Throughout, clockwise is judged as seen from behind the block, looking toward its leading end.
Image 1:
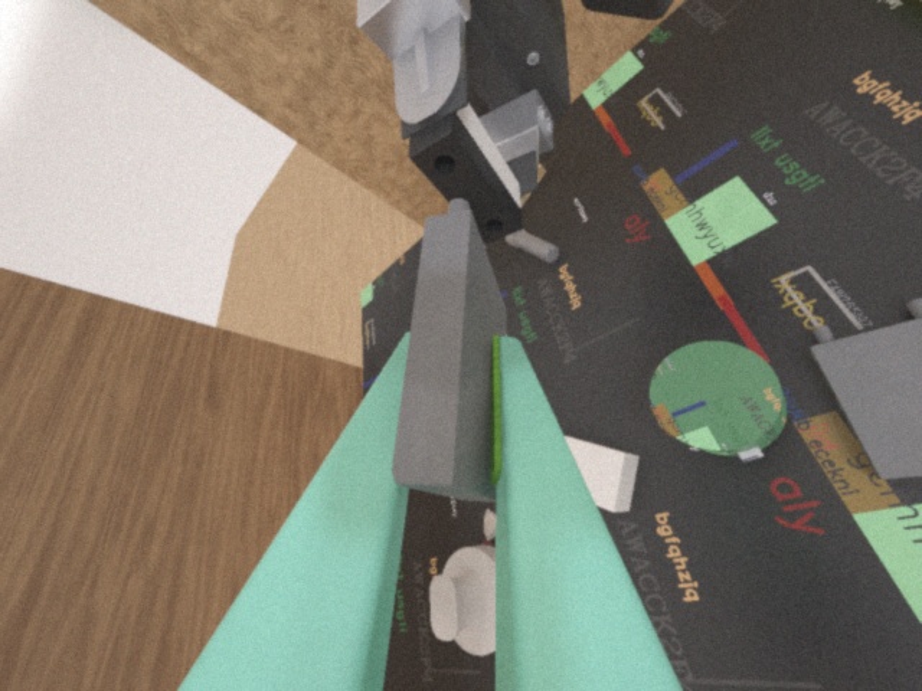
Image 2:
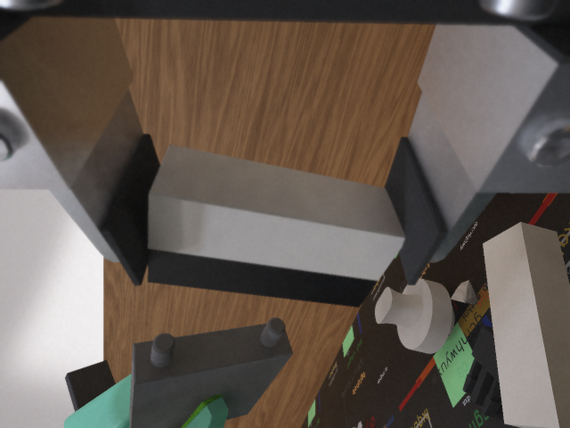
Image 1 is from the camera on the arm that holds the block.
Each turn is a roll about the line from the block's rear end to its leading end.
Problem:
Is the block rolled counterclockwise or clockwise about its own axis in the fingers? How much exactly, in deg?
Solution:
18° counterclockwise

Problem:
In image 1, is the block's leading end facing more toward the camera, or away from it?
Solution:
Away

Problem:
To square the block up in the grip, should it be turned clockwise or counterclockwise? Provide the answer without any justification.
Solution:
Clockwise
